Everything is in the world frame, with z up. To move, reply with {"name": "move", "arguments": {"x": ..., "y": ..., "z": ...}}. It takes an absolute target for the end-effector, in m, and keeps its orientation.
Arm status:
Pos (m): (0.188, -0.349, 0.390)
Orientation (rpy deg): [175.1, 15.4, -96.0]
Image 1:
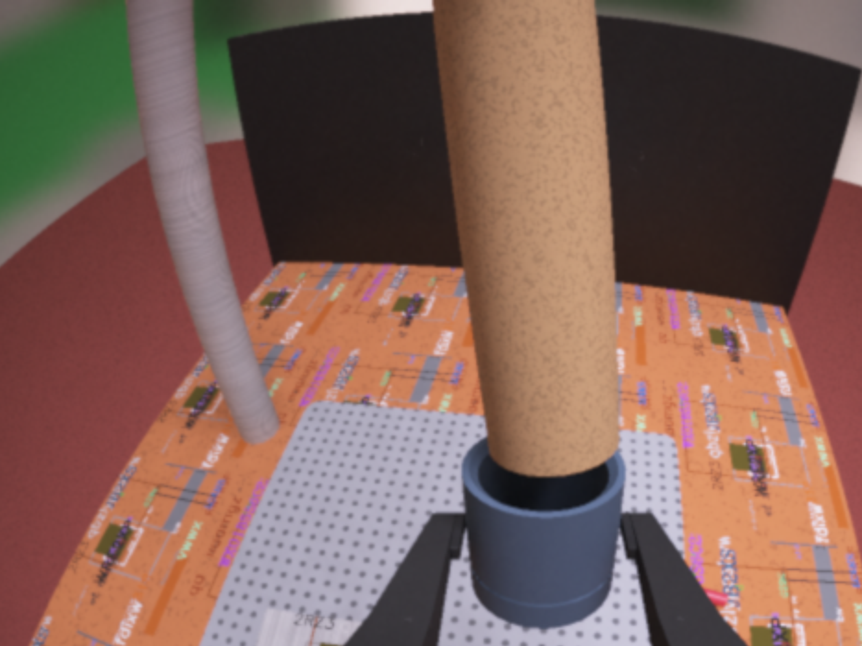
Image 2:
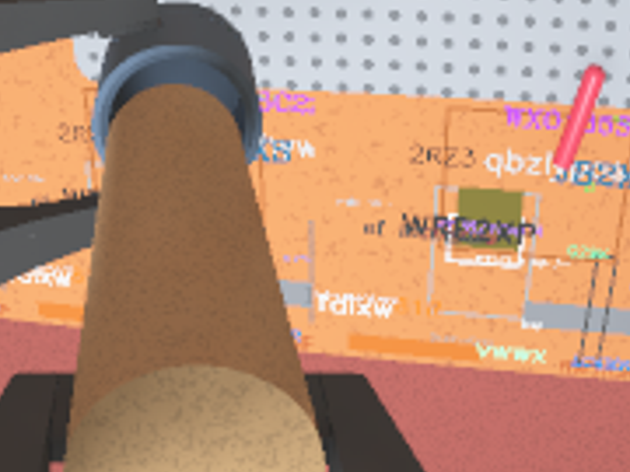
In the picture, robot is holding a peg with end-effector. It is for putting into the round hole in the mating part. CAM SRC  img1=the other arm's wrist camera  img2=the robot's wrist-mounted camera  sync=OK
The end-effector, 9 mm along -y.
{"name": "move", "arguments": {"x": 0.188, "y": -0.358, "z": 0.390}}
